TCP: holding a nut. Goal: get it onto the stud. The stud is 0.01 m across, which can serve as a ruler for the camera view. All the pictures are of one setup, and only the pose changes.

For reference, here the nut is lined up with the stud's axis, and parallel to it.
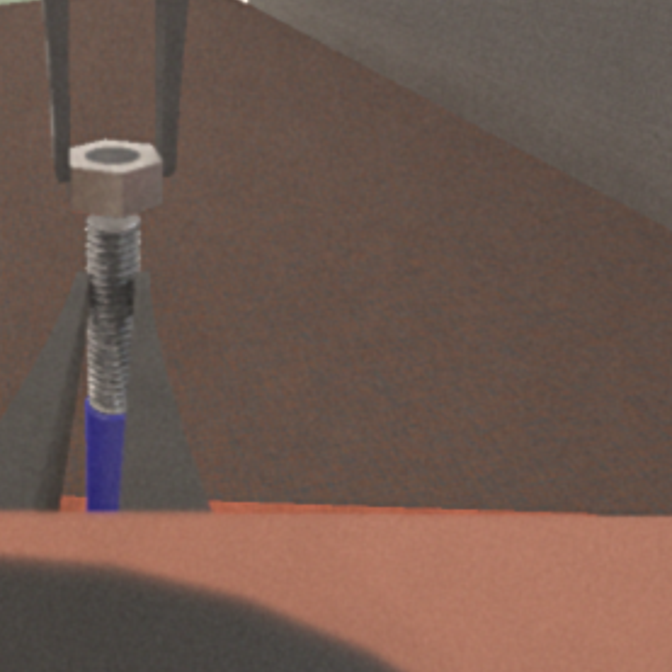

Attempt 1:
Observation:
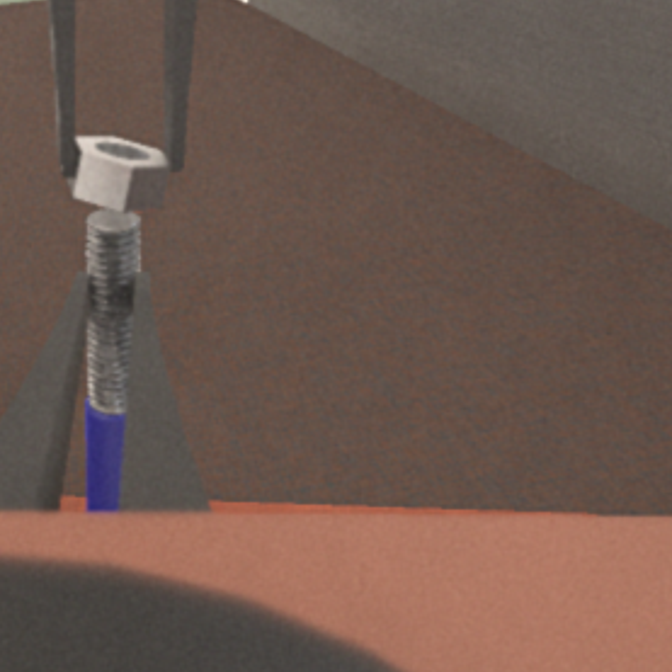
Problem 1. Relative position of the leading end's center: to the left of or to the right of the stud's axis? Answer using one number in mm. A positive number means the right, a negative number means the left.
0.0

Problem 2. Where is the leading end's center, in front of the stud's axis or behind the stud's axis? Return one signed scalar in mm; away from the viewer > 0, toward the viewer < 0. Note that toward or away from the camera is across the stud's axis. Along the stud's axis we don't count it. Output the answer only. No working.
0.0

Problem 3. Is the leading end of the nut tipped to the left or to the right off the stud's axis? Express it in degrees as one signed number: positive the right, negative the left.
-12

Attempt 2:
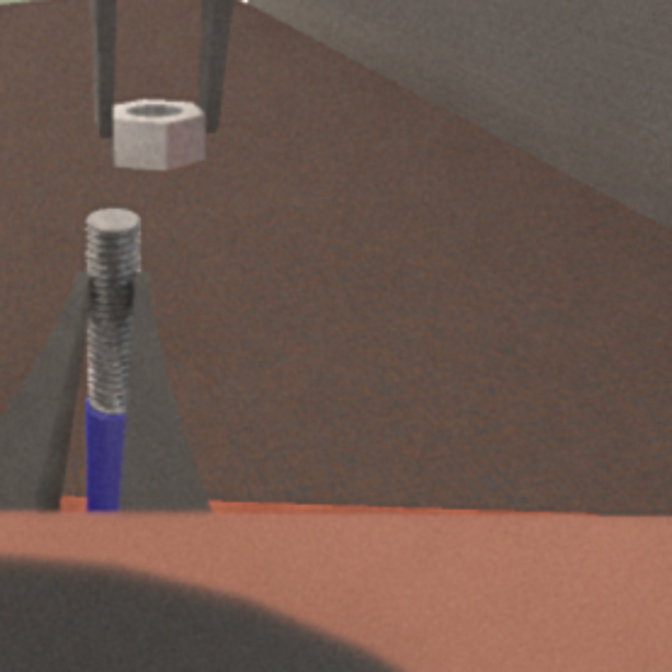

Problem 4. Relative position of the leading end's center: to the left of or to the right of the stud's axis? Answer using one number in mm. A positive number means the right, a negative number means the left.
7.4

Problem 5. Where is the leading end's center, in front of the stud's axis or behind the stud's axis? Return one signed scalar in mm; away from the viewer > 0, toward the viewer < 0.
0.9

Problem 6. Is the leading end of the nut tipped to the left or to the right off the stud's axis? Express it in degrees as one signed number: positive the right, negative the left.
1

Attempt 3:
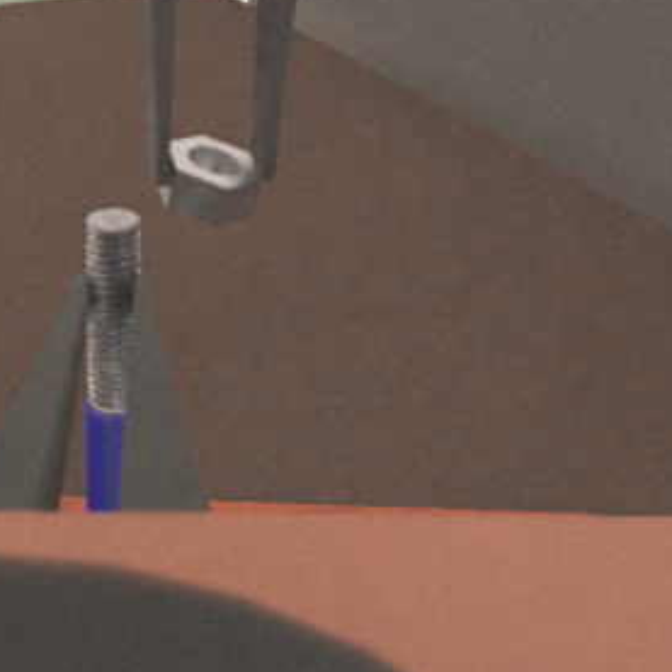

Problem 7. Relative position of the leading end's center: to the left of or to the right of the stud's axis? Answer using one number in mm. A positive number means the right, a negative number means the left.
16.1

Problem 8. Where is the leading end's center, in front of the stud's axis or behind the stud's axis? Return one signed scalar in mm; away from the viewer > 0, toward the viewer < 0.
2.9

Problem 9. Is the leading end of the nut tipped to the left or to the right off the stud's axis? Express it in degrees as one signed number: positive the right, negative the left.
-14

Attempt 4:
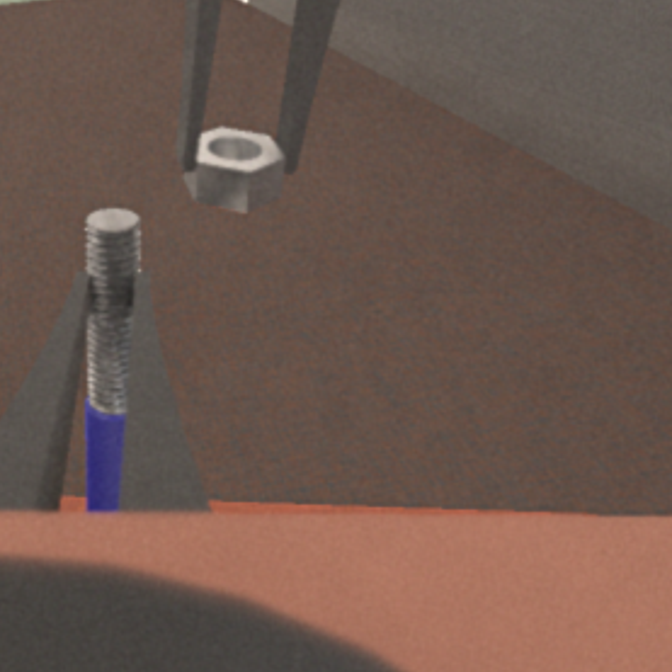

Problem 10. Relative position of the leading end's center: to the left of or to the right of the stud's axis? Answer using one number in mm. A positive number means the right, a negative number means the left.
21.5

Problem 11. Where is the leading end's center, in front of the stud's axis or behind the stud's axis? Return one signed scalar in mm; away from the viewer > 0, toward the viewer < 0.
6.5

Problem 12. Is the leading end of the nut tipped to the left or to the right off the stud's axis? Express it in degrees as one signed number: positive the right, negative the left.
-2

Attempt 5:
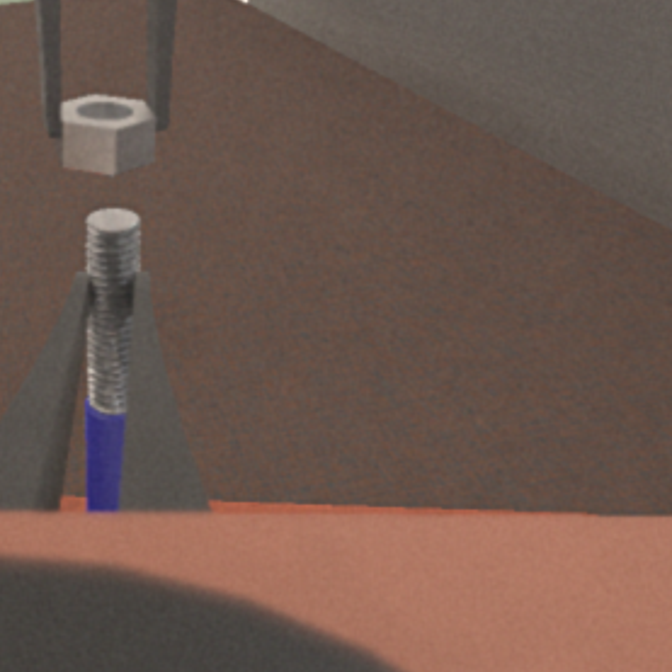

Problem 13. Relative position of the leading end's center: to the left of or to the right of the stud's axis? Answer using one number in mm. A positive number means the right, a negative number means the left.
-1.7

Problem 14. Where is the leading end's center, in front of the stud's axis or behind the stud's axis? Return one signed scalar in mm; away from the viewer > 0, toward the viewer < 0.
-0.9

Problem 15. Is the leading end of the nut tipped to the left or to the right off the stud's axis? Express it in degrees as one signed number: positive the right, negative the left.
-2

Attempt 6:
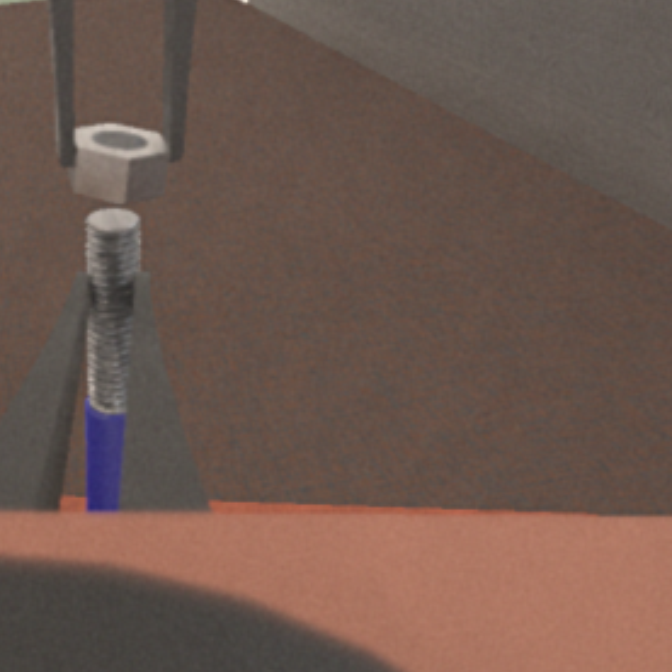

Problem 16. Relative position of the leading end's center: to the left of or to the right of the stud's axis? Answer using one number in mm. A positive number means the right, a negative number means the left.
0.3

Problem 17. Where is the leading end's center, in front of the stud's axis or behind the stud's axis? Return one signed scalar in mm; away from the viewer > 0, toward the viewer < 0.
-1.8

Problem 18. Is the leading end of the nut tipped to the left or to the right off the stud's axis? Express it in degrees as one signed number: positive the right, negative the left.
-6

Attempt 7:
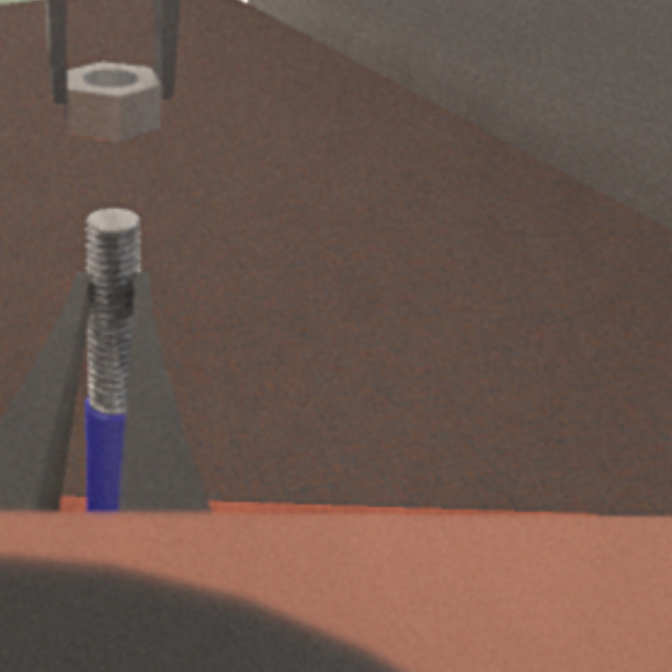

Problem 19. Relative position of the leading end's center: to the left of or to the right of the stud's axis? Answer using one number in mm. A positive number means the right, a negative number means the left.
-0.4

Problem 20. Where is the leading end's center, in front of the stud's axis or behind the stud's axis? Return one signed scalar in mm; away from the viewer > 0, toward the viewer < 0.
1.8

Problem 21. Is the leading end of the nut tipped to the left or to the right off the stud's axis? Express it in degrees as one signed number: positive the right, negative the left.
0
